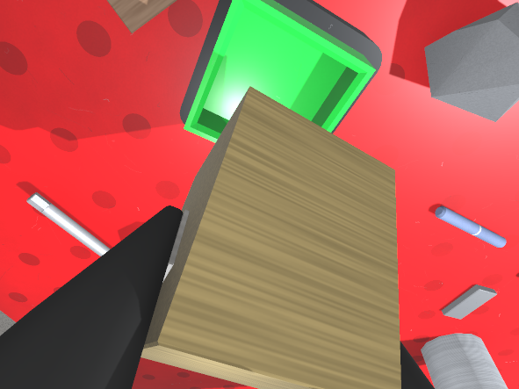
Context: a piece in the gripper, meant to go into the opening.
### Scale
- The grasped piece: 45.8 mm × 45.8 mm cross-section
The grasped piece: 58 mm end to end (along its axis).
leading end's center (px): (283, 172)
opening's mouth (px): (273, 101)
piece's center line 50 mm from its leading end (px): (247, 340)
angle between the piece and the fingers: 21 degrees
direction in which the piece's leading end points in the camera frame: [0.20, -0.82, 0.54]
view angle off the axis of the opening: 22 degrees
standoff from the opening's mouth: 37 mm
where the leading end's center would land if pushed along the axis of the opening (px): (280, 121)
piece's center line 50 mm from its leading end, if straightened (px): (292, 319)
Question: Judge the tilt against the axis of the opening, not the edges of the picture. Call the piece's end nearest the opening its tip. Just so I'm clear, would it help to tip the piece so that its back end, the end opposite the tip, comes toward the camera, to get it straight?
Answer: Yes
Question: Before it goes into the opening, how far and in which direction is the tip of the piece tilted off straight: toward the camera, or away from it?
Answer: 17° toward the camera
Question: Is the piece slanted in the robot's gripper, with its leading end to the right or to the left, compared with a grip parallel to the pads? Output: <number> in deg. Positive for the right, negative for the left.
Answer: +1
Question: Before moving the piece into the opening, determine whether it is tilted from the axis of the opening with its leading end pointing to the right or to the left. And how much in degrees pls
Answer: right, 12 degrees
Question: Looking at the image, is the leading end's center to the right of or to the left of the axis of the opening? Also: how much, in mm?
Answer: right, 3 mm
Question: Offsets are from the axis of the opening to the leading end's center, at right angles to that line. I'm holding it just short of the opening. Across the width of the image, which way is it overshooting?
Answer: To the right.
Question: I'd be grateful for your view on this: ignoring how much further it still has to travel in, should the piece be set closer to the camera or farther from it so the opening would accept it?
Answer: closer
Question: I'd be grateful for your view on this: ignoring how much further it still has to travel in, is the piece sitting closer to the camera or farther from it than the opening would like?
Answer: farther
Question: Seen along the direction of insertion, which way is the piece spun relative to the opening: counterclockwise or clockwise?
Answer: It's spun clockwise.
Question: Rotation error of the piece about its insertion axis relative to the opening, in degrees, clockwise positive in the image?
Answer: +2
